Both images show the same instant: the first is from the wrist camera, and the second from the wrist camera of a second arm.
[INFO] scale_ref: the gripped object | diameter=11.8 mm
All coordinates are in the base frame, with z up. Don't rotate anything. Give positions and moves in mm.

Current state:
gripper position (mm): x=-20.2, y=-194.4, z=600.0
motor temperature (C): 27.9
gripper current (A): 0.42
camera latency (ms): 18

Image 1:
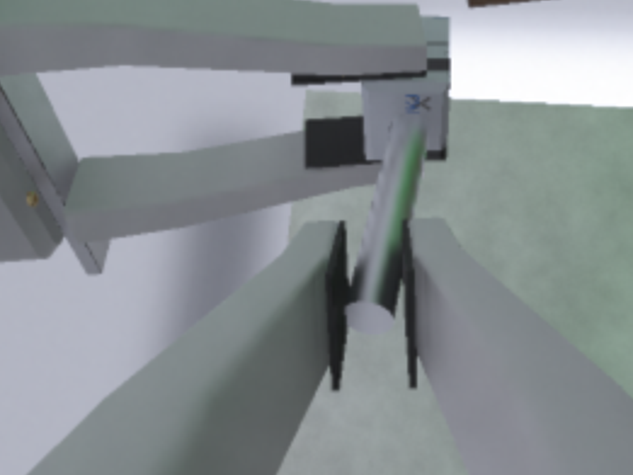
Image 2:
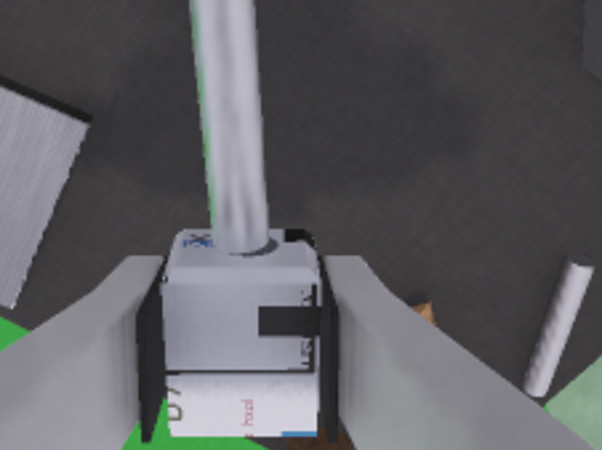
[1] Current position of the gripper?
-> x=-20.2, y=-194.4, z=600.0
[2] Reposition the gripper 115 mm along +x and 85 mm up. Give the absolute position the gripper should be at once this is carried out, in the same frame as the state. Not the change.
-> x=94.8, y=-194.4, z=685.0
